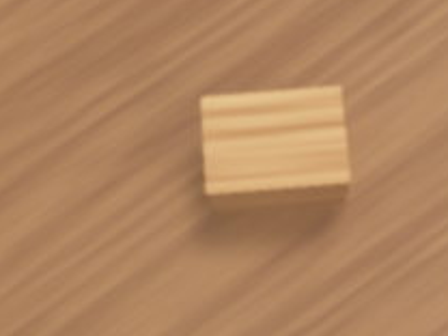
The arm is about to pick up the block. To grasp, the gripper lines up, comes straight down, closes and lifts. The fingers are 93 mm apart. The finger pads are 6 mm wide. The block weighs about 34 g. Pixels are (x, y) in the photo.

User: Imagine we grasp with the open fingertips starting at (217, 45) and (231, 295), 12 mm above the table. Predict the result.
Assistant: It's held firmly, and lifts cleanly.
